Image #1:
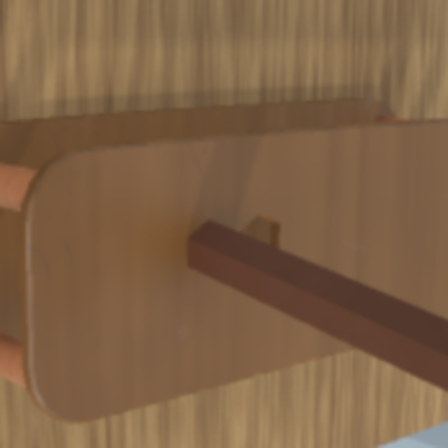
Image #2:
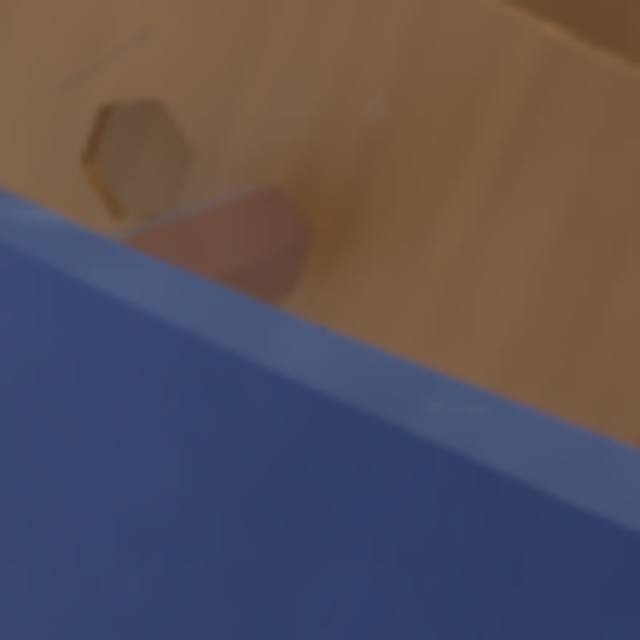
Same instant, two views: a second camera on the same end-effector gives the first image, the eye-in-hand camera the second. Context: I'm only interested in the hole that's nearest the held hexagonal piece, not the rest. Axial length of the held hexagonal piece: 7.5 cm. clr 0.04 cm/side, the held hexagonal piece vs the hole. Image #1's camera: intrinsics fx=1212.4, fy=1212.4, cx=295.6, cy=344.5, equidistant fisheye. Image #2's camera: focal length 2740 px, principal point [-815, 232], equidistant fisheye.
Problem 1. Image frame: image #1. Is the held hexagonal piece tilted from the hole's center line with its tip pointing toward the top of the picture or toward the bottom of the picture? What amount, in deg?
up, 6 degrees

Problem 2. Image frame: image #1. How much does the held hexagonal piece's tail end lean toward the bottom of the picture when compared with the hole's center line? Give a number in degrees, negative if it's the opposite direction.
6

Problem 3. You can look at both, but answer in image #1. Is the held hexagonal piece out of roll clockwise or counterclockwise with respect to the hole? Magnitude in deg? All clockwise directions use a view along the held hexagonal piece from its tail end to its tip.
counterclockwise, 5 degrees

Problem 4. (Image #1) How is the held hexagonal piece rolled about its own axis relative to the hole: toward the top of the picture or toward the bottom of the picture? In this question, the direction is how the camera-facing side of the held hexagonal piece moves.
down

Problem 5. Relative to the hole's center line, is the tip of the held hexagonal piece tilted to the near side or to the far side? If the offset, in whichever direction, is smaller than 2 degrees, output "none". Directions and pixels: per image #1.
far side

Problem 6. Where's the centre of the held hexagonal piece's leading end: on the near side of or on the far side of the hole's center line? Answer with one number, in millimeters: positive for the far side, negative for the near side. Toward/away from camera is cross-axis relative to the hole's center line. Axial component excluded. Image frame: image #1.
-9

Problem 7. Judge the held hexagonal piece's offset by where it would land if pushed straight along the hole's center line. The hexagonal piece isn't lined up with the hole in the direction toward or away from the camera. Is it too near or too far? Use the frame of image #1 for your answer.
Too near
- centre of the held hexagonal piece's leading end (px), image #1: [209, 247]
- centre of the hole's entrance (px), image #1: [260, 242]
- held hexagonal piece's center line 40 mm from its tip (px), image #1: [434, 349]
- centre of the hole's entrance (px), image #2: [136, 159]
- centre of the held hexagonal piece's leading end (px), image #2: [259, 242]
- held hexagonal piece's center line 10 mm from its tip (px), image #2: [214, 261]
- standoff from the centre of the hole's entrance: 1 mm
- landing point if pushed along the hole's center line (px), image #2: [264, 240]
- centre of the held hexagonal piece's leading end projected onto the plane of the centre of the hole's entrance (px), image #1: [204, 246]

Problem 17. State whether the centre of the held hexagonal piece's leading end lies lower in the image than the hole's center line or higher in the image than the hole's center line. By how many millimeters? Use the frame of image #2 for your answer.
lower, 6 mm

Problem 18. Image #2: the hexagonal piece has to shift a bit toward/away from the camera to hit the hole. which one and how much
away, 7 mm

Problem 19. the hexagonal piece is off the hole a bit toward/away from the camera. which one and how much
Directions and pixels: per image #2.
toward, 7 mm

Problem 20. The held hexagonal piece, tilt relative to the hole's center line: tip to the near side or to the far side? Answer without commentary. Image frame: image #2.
far side

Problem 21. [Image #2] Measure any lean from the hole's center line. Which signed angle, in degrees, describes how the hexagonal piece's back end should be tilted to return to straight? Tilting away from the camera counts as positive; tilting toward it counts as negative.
+9°
